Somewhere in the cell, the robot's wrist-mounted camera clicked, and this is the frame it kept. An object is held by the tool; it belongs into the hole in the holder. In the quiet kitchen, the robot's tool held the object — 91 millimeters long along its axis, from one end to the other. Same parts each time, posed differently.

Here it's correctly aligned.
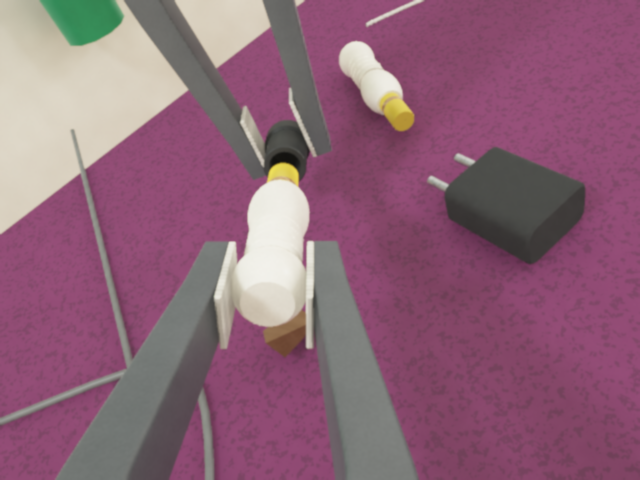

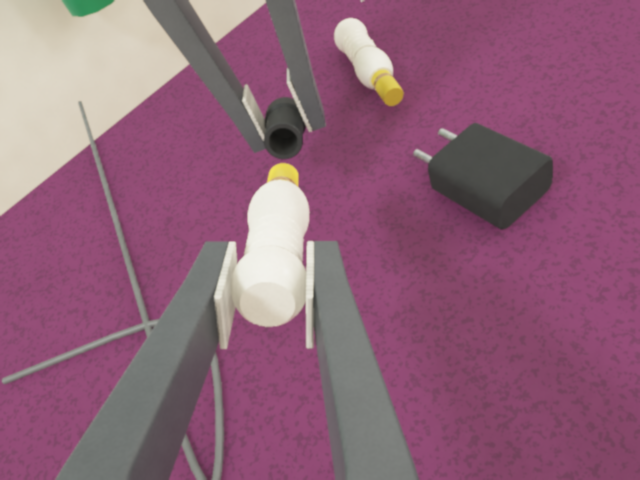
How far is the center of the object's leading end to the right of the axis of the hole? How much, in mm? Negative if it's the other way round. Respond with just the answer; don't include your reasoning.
+1.9
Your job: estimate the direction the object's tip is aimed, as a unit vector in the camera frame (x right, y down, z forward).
[-0.01, -0.49, 0.87]
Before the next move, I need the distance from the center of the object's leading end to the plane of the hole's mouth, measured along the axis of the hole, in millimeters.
40.6

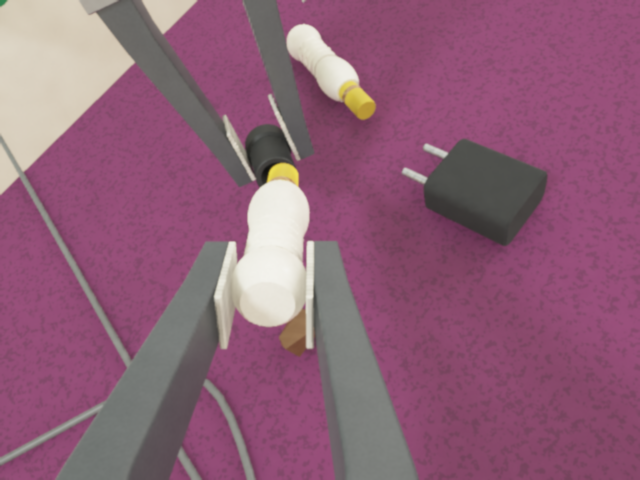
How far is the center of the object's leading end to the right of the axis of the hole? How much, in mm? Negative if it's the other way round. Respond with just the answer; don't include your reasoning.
+2.9
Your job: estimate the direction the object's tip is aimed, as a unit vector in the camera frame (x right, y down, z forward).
[-0.01, -0.49, 0.87]
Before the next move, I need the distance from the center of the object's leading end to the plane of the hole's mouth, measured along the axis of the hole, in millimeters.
15.8

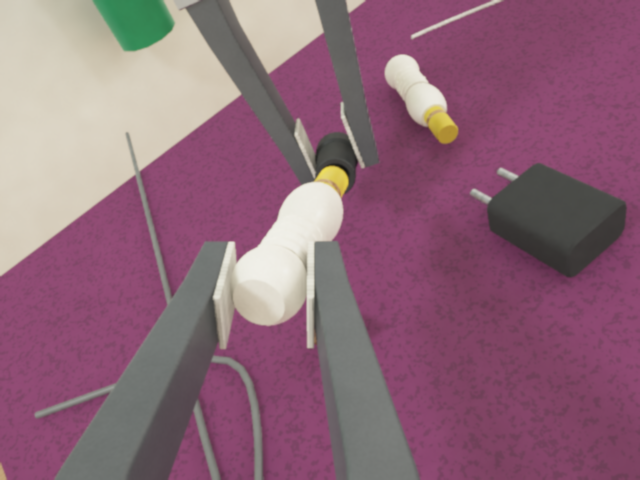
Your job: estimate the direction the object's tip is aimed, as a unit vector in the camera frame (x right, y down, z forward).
[0.25, -0.47, 0.84]
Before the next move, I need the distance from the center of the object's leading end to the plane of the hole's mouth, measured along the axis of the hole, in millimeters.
24.5

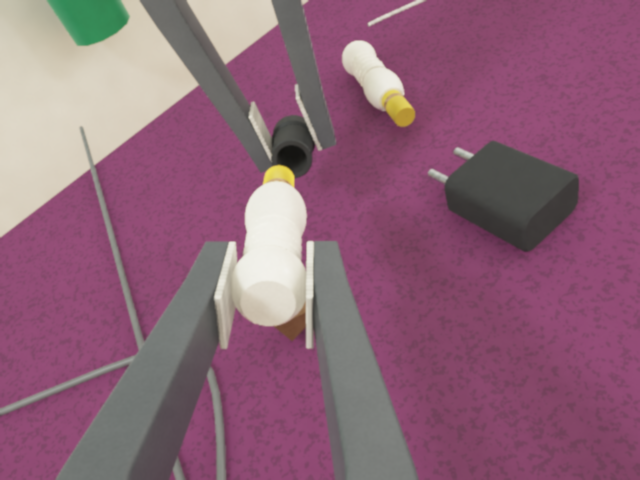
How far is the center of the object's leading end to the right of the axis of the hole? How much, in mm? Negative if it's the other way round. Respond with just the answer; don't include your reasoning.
-4.4
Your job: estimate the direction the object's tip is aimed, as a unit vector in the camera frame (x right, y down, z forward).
[-0.03, -0.48, 0.88]
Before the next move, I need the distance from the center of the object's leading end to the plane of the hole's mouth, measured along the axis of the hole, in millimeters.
23.0

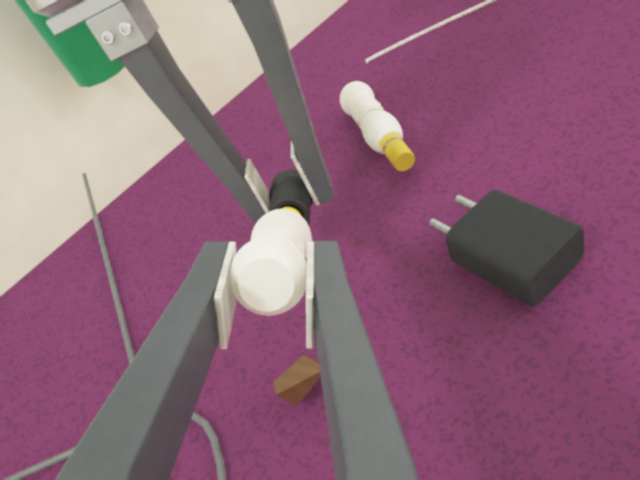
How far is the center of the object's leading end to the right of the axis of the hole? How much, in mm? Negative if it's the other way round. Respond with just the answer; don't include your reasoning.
-0.5
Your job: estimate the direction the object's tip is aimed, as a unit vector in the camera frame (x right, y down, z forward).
[0.01, -0.23, 0.97]
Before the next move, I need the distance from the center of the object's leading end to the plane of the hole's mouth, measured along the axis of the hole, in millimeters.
9.2

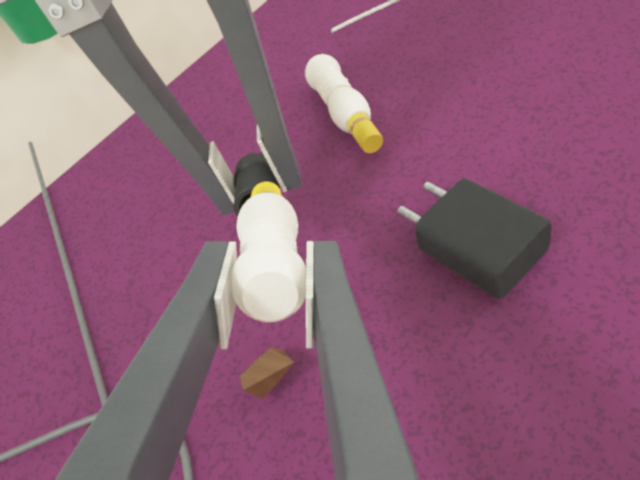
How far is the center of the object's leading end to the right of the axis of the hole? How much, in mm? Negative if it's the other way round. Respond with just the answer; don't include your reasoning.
+4.6
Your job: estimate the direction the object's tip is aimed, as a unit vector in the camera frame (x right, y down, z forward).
[-0.10, -0.38, 0.92]
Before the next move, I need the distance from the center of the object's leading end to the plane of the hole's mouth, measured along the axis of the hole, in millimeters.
1.2

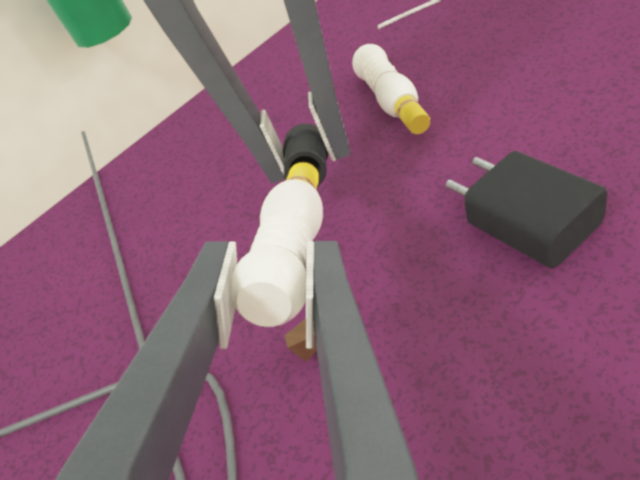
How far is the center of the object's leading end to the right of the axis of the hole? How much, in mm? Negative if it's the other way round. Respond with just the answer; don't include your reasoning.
-0.3
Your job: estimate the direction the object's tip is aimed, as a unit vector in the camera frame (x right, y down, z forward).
[0.10, -0.50, 0.86]
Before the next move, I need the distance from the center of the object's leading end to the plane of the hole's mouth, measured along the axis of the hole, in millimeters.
10.3
